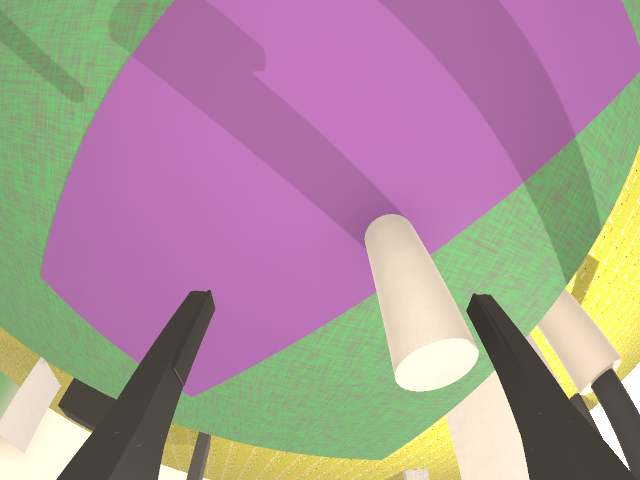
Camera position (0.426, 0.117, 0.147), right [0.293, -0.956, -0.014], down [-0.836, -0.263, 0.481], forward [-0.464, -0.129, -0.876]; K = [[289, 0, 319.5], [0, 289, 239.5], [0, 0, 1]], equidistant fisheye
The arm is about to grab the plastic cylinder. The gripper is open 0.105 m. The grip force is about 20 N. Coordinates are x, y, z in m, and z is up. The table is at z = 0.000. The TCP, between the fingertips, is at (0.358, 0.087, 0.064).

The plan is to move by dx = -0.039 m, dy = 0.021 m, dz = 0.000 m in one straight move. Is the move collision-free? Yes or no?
No
